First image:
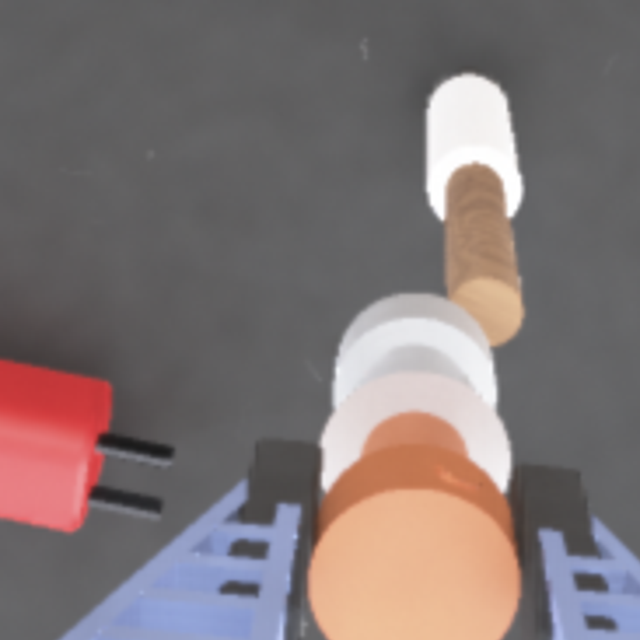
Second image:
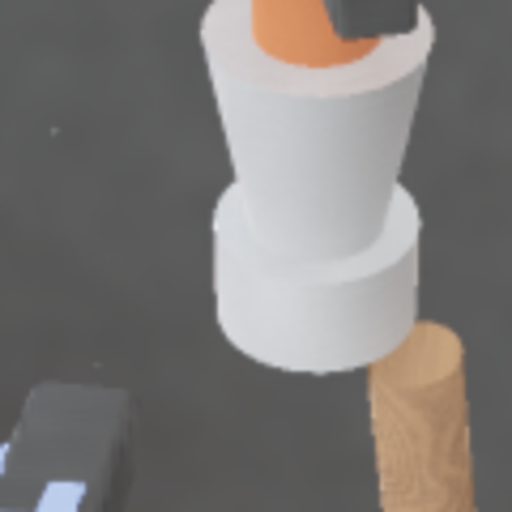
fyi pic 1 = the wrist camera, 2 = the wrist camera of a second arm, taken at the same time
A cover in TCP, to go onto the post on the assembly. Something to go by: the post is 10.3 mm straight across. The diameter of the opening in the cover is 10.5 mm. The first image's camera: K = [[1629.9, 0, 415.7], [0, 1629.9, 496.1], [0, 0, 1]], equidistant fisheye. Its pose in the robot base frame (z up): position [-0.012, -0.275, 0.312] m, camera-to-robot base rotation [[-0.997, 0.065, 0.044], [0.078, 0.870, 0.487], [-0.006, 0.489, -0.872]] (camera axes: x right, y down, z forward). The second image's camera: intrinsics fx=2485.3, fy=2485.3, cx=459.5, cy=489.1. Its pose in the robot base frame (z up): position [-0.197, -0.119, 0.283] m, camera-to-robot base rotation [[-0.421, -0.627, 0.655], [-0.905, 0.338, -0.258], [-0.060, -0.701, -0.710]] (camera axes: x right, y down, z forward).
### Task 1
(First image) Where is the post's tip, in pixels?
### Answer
(485, 312)
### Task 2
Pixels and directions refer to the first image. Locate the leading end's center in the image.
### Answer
(414, 366)
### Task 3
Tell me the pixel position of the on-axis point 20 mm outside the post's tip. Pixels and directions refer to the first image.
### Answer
(490, 374)
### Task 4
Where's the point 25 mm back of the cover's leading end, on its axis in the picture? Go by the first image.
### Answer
(414, 431)
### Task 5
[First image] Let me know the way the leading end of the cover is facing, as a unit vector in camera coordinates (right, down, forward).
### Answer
[0.00, -0.40, 0.92]
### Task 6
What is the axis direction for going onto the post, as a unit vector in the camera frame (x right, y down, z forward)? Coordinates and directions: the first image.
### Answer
[0.01, -0.49, 0.87]
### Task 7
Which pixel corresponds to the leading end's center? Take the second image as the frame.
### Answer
(316, 309)
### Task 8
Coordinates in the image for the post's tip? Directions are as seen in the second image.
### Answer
(413, 353)
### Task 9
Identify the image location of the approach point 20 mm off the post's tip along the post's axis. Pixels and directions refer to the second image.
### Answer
(399, 206)
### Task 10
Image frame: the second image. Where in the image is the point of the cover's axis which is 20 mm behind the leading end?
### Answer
(317, 157)
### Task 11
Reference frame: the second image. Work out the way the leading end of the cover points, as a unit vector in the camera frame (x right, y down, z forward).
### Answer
[-0.04, 0.72, 0.69]
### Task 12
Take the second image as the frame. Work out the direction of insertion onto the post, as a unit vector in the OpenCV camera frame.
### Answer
[0.06, 0.70, 0.71]
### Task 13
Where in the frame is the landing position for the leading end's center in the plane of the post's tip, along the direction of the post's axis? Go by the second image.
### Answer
(318, 318)
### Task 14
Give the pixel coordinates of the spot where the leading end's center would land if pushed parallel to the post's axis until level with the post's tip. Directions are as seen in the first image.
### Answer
(414, 362)
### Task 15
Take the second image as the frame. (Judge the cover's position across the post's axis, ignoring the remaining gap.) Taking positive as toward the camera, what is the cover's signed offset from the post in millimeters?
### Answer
-7.4 mm
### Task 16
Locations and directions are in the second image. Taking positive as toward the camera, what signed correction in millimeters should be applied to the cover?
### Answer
+7.4 mm
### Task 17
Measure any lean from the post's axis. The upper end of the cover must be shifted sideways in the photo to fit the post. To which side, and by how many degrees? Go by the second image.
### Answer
Left, 6°
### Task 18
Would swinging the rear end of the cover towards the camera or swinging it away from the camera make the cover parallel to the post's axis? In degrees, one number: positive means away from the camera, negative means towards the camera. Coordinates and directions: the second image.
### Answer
-1
